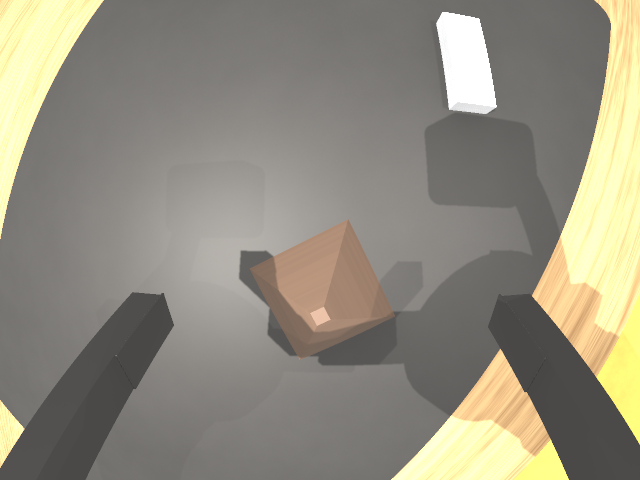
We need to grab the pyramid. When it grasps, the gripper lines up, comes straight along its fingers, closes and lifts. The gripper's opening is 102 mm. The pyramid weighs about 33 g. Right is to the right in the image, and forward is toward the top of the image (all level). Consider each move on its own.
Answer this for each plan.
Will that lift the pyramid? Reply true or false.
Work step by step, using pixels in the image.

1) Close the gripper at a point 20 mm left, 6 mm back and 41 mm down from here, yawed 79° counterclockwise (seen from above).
Open fingertips: (268, 396) and (307, 178)
Their height above the table: 19 mm
Way in: clear.
The fingers overlap it by 19 mm from their tips.
They meet a corner or a slope.
That's too steep for friction to hold.
Answer: false

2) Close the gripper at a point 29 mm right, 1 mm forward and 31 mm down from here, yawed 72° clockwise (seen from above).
Open fingertips: (365, 162) and (429, 392)
Their height above the table: 29 mm
Way in: clear.
Between the pads: nothing. They close 15 mm to the side of it.
Answer: false
